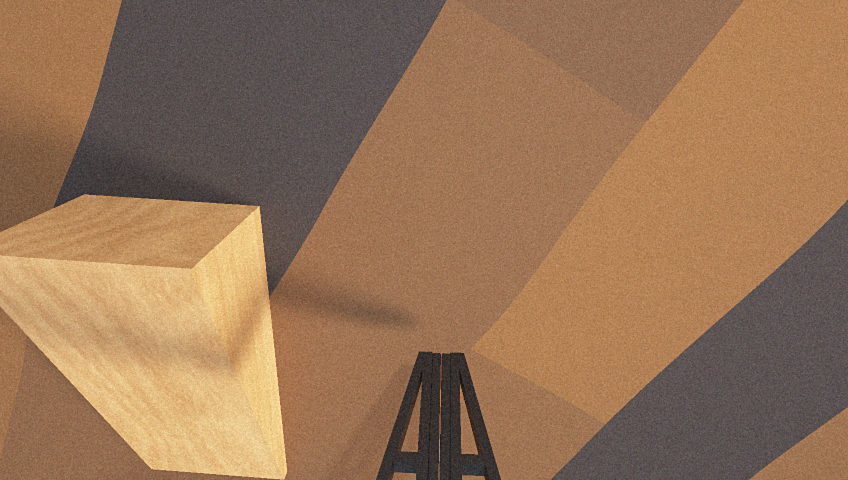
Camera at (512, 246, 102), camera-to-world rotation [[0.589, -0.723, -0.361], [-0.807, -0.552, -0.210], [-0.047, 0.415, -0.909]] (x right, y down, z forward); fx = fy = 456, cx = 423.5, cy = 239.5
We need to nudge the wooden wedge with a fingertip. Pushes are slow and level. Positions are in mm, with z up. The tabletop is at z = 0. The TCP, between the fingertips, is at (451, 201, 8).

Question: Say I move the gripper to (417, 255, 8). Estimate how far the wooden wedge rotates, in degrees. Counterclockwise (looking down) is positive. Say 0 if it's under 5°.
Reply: 0

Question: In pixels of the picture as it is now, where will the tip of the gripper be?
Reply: (194, 333)

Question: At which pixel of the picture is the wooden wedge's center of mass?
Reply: (171, 340)

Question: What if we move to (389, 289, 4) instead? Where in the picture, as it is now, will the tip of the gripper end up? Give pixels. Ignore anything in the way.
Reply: (49, 328)
